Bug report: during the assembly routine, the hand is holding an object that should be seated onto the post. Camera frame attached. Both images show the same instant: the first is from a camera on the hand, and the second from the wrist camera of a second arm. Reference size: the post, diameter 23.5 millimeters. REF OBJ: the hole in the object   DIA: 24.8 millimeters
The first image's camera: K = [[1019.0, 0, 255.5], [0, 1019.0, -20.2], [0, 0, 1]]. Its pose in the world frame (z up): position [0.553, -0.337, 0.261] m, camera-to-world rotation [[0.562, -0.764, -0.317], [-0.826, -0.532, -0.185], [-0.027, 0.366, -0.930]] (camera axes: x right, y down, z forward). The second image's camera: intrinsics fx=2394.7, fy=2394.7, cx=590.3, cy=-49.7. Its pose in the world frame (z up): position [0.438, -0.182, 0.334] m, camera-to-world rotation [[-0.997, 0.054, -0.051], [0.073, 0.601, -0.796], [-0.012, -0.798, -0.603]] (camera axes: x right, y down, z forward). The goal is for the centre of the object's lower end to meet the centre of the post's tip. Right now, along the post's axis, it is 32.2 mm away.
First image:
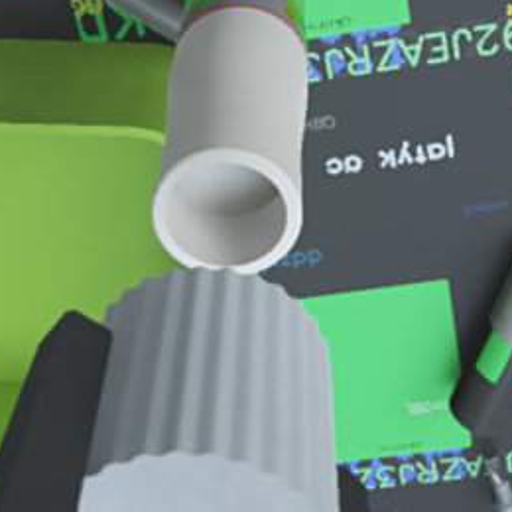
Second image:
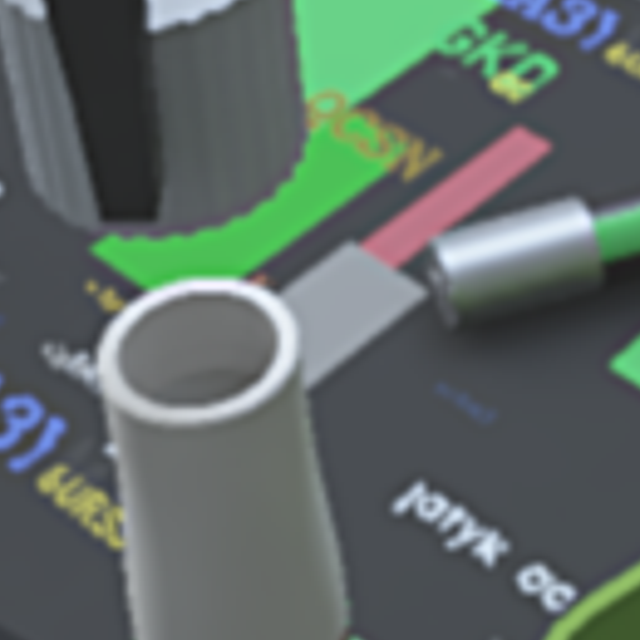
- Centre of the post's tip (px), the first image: (226, 215)
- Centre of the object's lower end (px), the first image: (208, 365)
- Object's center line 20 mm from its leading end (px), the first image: (195, 498)
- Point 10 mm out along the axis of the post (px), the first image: (222, 255)
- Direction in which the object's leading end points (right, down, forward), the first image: [0.03, -0.37, 0.93]
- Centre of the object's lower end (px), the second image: (169, 144)
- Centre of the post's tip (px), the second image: (198, 347)
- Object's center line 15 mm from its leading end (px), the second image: (153, 38)
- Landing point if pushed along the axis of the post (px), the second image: (202, 349)
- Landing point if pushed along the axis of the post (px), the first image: (223, 217)

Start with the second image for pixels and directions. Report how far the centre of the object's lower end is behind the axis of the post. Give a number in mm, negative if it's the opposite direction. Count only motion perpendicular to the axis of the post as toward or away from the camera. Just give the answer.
0

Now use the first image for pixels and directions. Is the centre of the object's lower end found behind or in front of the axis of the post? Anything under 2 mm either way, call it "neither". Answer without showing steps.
neither

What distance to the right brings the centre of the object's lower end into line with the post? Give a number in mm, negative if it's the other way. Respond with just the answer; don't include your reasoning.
0
